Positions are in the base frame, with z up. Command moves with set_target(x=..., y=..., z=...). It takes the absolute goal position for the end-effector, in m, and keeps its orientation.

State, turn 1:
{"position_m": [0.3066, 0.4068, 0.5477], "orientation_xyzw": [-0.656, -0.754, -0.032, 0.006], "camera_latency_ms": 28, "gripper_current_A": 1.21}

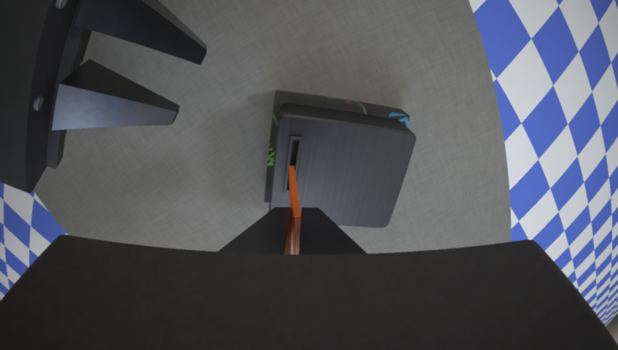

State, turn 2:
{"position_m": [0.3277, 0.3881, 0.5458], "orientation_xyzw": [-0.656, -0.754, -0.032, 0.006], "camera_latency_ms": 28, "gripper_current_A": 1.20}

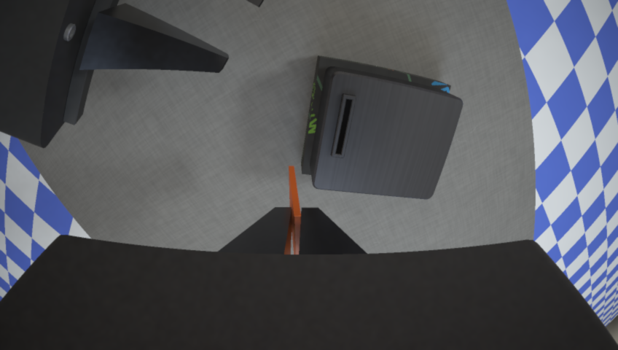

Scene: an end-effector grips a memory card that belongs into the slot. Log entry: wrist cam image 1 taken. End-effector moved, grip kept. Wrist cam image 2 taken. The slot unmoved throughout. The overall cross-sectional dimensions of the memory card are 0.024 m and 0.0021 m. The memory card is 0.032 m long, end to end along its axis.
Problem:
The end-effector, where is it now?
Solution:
[0.3277, 0.3881, 0.5458]

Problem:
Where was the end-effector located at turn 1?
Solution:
[0.3066, 0.4068, 0.5477]
